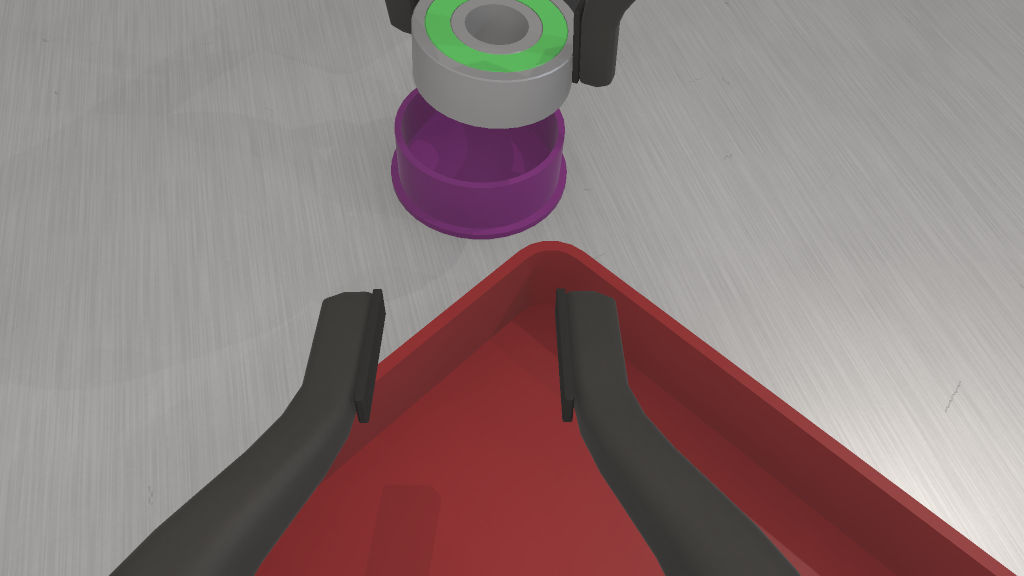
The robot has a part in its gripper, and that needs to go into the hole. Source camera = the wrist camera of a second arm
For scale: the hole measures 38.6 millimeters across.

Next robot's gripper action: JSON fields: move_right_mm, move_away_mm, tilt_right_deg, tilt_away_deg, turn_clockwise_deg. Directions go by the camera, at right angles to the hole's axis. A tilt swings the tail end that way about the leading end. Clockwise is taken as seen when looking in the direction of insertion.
{"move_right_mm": -2.7, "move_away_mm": -6.8, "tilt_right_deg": -2, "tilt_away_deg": 1, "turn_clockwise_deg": 0}
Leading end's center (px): (492, 72)
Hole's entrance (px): (480, 124)
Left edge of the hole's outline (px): (401, 121)
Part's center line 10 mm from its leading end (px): (495, 37)
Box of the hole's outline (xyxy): [401, 73, 557, 182]
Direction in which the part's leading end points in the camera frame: [-0.09, 0.56, 0.82]
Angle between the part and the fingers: 11 degrees
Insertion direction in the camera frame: [-0.05, 0.58, 0.82]
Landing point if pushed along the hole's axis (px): (491, 106)
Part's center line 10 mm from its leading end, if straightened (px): (493, 37)
